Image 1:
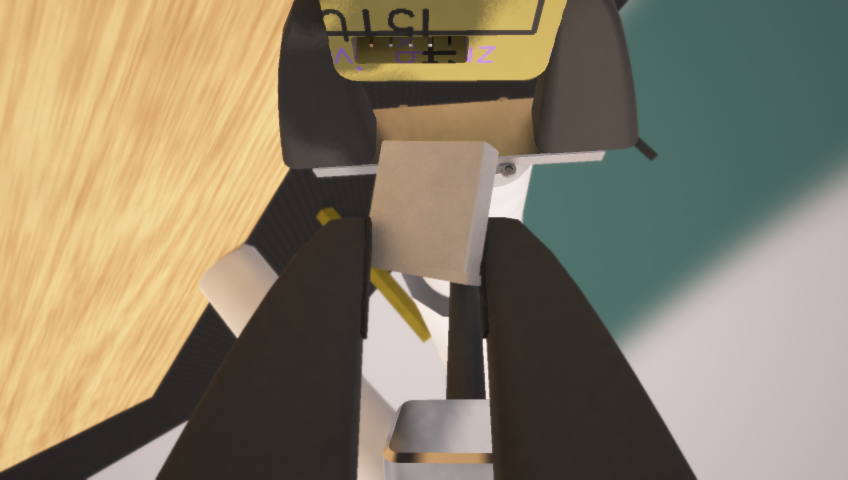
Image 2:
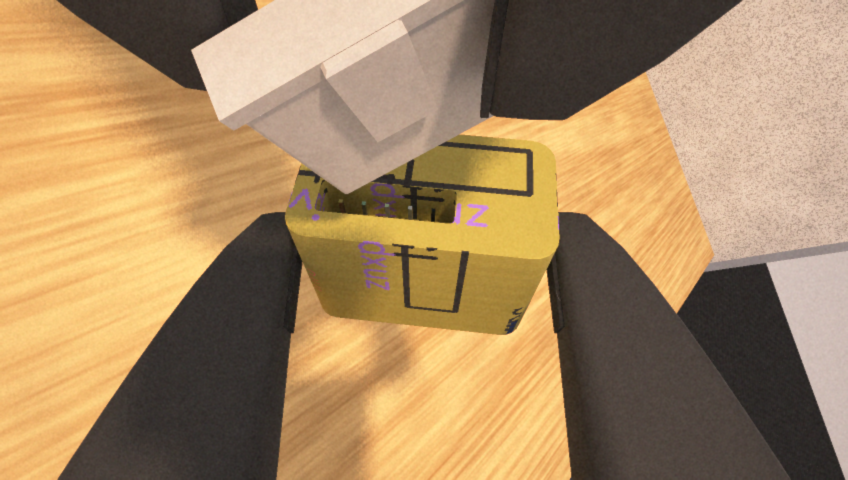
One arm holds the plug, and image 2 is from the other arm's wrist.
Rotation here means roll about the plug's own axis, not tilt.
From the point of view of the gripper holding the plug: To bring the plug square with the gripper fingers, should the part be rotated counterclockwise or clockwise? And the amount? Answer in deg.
clockwise, 32°

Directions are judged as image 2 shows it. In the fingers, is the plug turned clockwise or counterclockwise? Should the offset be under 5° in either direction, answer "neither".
counterclockwise

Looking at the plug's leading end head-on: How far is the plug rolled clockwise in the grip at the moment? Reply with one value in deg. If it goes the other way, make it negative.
32

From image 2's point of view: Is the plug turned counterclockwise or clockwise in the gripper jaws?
counterclockwise
